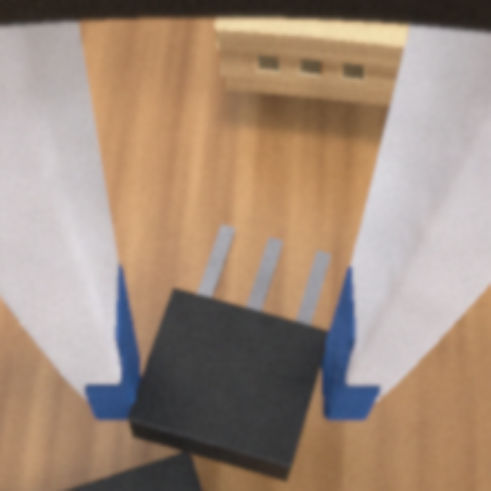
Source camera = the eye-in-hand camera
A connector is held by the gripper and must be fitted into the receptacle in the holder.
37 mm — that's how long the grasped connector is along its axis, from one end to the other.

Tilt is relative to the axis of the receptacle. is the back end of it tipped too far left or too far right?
left
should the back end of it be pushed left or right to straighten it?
right
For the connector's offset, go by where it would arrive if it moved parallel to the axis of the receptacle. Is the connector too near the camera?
Yes
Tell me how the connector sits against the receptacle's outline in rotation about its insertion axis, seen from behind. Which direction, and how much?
Clockwise, 6.5 degrees
